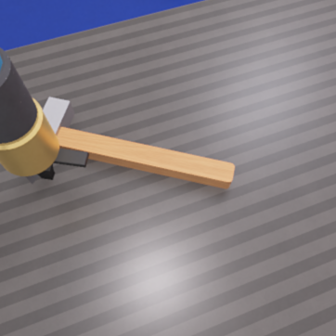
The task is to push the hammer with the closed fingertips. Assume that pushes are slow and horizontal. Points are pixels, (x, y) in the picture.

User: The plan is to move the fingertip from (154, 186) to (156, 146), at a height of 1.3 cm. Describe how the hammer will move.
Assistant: It slides, and turns counterclockwise by about 15° (seen from above).
